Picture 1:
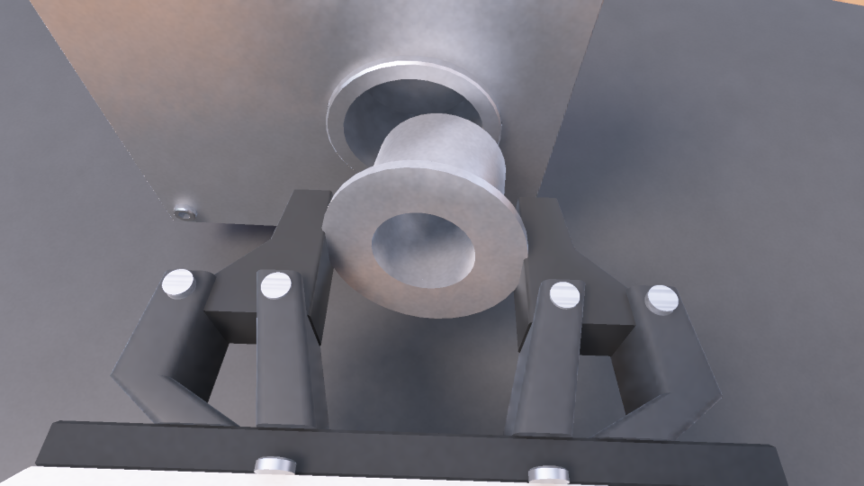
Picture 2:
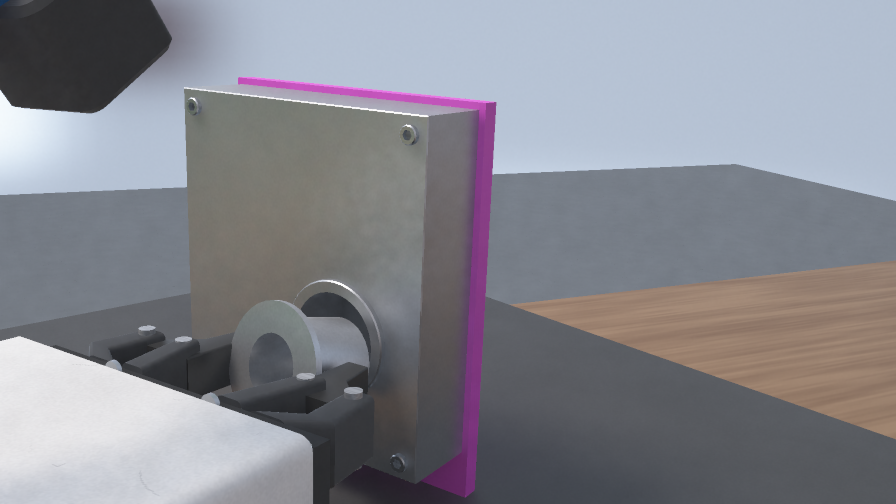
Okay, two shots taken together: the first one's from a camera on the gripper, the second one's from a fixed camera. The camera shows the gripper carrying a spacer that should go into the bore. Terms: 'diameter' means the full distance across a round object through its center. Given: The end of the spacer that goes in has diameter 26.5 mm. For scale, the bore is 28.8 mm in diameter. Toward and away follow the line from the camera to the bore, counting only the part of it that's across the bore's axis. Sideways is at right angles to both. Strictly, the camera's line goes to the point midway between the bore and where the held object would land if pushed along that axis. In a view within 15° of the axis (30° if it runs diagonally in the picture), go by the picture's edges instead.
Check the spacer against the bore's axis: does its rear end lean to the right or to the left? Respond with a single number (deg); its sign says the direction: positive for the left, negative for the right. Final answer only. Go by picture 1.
+7
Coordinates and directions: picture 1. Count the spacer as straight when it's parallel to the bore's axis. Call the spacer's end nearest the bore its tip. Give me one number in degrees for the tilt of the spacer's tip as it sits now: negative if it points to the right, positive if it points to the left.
-7°
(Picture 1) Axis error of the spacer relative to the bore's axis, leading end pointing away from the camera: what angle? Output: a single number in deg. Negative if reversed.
+13
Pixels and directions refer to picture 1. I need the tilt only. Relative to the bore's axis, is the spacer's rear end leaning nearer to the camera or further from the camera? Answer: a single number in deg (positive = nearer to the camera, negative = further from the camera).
+13
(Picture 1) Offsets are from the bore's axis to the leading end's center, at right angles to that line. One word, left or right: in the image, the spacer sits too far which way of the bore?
right
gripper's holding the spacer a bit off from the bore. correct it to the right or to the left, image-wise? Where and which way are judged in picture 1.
to the left
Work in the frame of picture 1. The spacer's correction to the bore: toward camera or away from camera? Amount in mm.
Toward camera, 4.2 mm.
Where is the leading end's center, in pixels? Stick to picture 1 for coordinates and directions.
(441, 170)
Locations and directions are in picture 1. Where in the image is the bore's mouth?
(413, 135)
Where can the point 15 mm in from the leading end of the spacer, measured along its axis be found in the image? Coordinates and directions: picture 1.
(430, 217)
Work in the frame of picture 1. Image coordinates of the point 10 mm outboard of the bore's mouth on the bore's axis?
(411, 172)
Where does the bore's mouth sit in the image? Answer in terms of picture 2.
(332, 339)
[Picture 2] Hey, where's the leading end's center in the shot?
(336, 362)
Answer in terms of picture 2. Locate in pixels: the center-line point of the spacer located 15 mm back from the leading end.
(297, 365)
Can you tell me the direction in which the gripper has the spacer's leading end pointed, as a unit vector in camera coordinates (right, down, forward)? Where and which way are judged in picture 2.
[0.63, 0.05, 0.78]
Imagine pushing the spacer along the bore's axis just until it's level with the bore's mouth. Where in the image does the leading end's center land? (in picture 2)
(348, 357)
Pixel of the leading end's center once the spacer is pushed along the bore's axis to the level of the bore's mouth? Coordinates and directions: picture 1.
(441, 151)
